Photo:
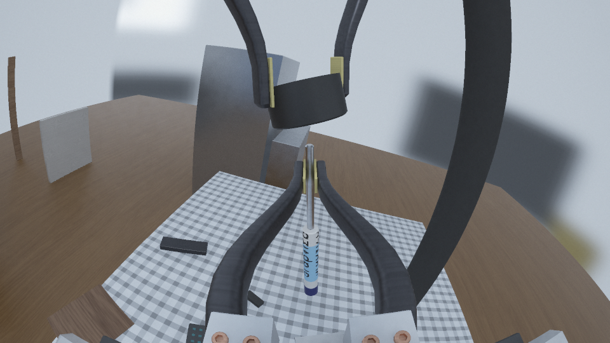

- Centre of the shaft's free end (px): [309, 144]
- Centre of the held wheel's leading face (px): [310, 119]
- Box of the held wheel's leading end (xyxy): [272, 110, 347, 130]
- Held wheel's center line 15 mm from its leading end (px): [303, 89]
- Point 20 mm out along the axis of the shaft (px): [308, 107]
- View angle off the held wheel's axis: 82°
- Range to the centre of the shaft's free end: 12.9 cm
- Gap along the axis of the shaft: 14 mm
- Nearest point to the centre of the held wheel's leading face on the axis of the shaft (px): [309, 118]
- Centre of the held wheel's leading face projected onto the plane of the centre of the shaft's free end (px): [310, 146]

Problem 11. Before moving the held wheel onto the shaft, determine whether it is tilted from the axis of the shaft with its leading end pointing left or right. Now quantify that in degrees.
Right, 11°

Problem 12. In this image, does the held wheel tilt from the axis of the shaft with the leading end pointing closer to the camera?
Yes
